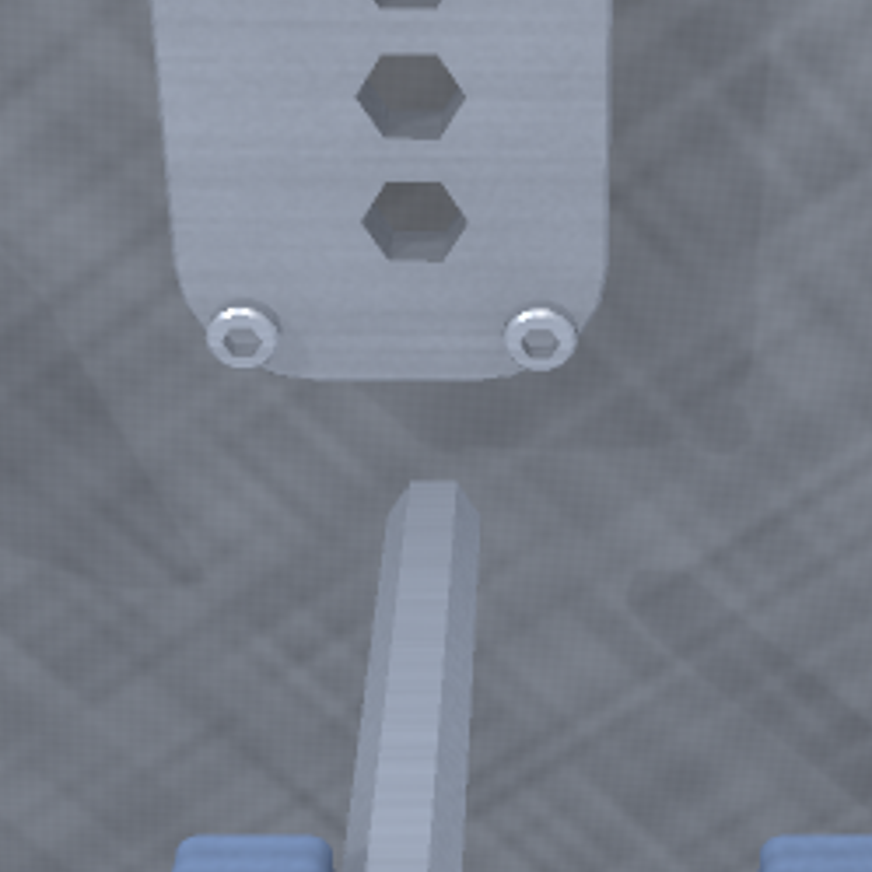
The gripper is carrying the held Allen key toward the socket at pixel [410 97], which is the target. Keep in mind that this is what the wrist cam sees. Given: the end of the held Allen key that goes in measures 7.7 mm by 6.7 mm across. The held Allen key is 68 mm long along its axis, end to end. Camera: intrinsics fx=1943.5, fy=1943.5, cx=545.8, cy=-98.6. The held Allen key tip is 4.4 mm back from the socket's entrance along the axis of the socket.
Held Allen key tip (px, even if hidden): (434,513)
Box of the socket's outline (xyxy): [358, 54, 463, 139]
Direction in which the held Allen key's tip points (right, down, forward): [0.00, -0.30, 0.95]
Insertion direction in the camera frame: [0.01, -0.40, 0.92]
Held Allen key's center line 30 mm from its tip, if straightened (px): (407,814)
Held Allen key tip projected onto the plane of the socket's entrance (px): (437,477)
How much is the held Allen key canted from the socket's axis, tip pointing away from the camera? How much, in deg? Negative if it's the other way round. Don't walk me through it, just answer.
5.8
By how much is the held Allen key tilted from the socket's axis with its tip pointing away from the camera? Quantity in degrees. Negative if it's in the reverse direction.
5.8
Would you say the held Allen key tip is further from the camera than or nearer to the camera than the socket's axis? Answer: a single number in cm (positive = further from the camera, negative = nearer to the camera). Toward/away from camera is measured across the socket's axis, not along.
3.64
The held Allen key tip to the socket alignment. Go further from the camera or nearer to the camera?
Nearer
